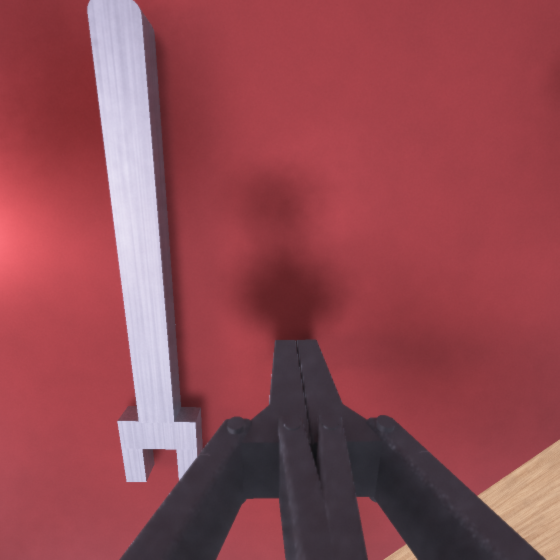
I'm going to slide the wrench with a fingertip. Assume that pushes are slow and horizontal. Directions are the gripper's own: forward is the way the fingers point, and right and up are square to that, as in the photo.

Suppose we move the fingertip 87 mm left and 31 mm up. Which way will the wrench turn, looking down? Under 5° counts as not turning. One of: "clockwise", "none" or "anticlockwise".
none

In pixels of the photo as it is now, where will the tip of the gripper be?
(91, 295)

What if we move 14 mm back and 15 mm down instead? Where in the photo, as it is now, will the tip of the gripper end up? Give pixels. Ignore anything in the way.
(296, 408)

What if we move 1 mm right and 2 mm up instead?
(297, 355)

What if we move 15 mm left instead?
(262, 359)

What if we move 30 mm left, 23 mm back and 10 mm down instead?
(222, 414)
